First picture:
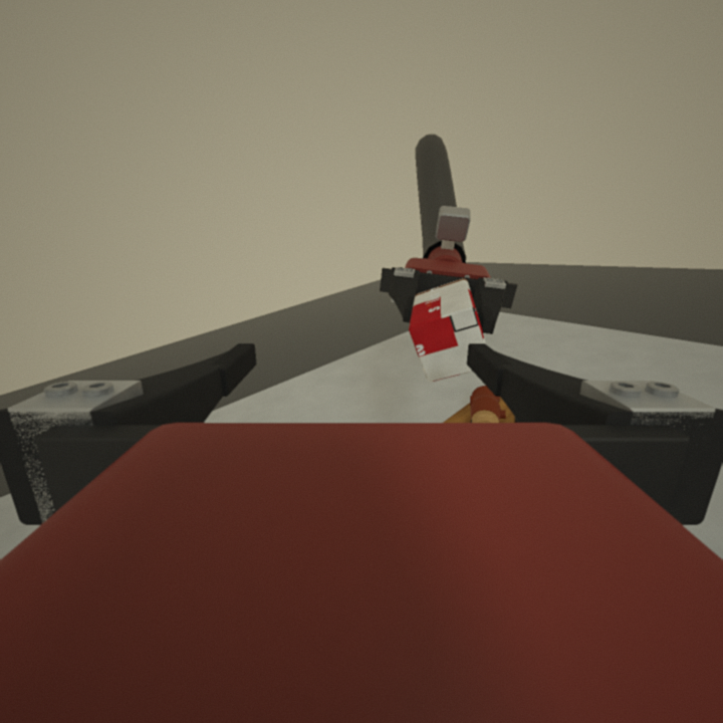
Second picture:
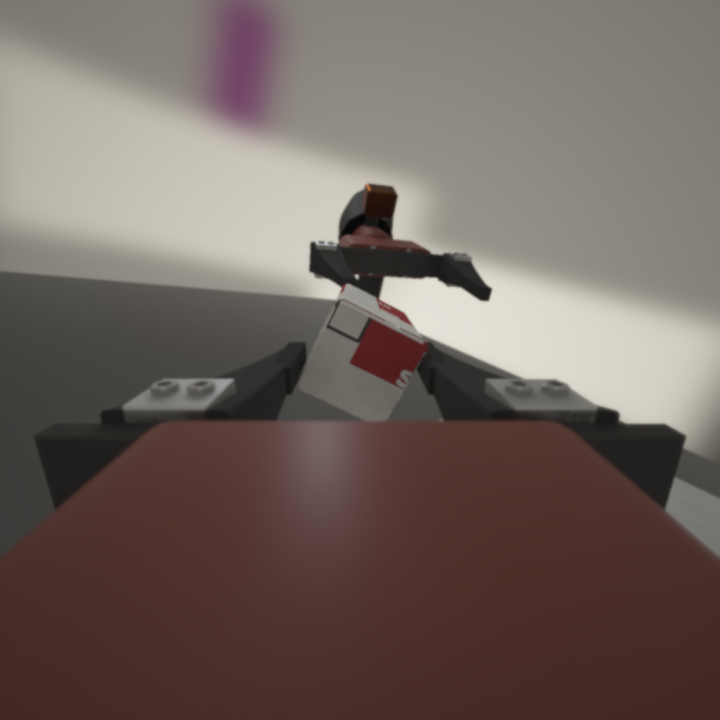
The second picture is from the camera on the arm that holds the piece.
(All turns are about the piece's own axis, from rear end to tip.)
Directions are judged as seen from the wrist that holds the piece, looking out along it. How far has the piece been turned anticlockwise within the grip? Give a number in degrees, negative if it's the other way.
-27
